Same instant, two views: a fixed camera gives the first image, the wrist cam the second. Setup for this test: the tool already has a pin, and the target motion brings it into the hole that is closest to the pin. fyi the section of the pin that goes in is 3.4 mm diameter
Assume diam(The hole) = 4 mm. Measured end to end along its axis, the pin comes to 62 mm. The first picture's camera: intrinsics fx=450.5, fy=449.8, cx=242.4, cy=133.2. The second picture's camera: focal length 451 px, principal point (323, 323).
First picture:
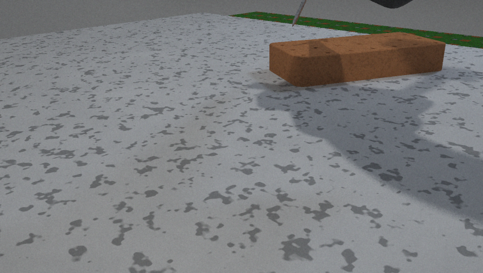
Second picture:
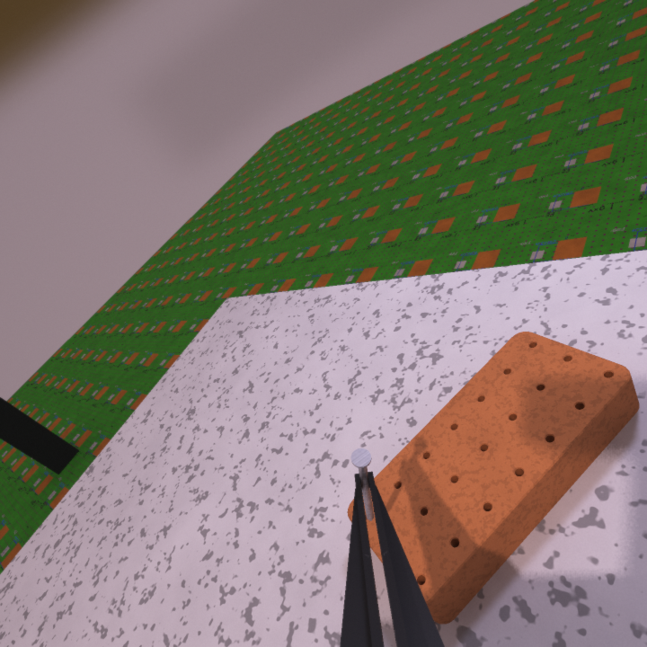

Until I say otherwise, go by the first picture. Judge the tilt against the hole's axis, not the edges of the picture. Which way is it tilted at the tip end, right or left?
left
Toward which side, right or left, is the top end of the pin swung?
right
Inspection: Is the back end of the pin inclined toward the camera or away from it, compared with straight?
The back end is inclined 13° toward the camera.
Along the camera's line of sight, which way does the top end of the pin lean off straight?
Toward the camera
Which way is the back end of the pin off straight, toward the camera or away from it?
Toward the camera, by 13°.
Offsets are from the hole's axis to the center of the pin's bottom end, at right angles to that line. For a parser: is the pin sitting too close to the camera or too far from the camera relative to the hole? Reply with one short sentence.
It is too far from the camera.
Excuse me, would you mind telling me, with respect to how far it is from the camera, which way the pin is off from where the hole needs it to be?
Too far from the camera
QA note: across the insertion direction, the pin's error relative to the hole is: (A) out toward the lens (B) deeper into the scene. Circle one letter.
B
